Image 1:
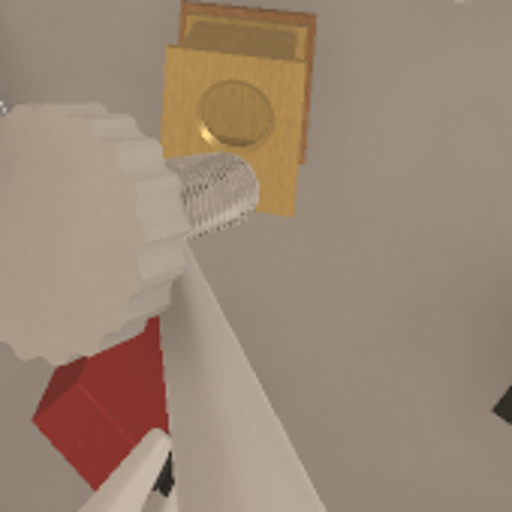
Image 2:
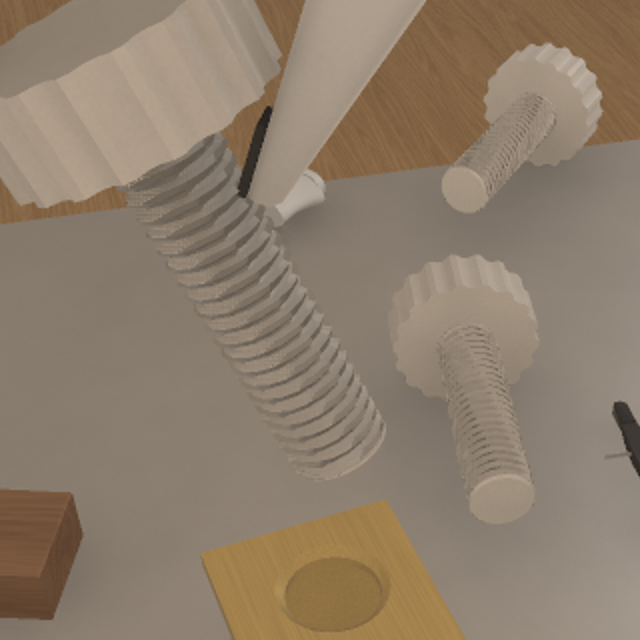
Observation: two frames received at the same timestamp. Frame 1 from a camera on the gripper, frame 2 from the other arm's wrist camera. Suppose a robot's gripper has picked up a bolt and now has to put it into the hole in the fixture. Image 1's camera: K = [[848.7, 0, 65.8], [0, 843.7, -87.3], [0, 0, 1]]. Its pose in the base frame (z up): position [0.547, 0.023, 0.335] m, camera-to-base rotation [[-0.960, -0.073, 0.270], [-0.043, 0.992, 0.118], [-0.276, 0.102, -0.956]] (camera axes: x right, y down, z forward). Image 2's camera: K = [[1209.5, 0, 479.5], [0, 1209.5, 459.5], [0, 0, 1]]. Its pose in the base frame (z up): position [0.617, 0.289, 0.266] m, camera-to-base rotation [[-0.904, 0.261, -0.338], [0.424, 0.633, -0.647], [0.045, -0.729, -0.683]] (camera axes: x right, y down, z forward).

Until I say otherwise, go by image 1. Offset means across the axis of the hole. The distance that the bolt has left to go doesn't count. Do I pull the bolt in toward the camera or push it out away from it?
Pull it in toward the camera, 4.1 mm.

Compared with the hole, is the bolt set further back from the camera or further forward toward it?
Further back

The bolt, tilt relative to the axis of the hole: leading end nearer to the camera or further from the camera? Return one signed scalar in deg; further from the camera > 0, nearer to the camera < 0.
11.4

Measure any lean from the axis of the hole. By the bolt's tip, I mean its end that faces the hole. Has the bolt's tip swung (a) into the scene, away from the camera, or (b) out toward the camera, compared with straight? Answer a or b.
a

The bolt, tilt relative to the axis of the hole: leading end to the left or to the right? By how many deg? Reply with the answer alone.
22.0° right

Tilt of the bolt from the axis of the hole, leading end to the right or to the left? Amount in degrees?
22.0° right
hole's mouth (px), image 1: (234, 117)
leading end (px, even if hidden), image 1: (227, 187)
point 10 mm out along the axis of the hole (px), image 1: (232, 128)
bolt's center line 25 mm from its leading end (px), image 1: (185, 196)
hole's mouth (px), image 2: (333, 587)
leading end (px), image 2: (341, 448)
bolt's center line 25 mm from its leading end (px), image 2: (281, 347)
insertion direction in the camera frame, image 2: [-0.04, 0.73, 0.68]
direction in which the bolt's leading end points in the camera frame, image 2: [0.37, 0.73, 0.58]
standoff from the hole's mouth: 44.9 mm
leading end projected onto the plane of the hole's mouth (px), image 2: (348, 598)
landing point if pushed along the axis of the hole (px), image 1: (240, 131)
